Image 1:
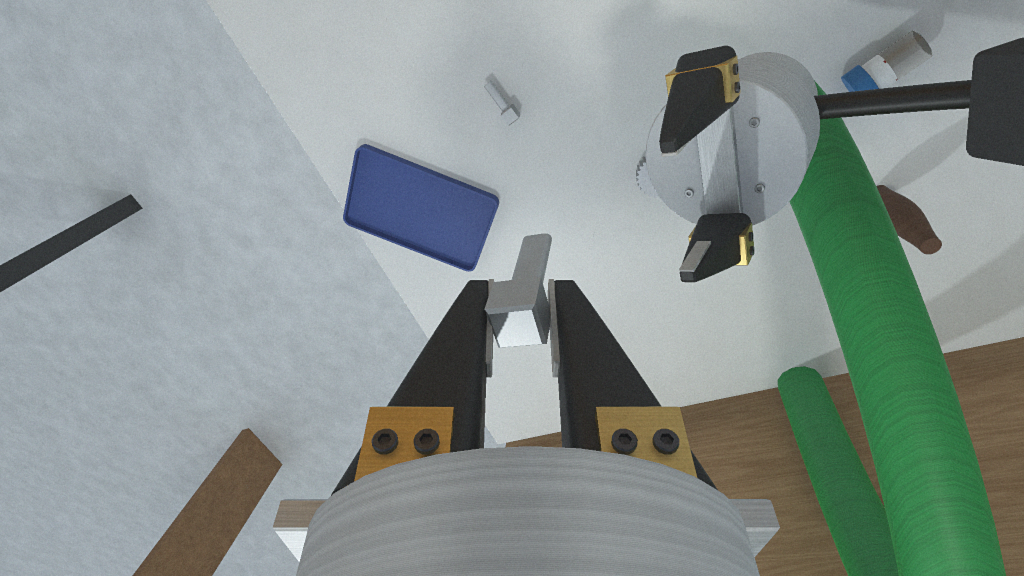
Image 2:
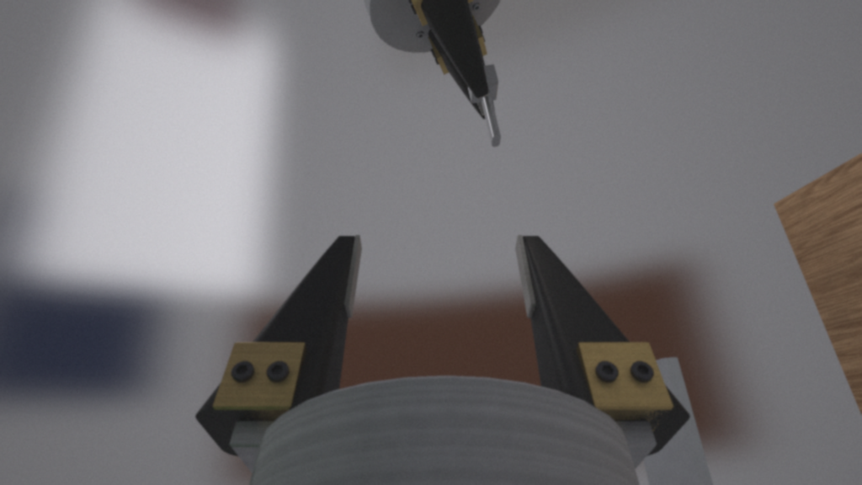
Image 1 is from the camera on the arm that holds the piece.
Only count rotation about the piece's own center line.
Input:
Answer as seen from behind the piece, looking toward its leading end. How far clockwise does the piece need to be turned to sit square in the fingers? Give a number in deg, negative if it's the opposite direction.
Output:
15
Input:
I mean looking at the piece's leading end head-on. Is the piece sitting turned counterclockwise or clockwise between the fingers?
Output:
Clockwise
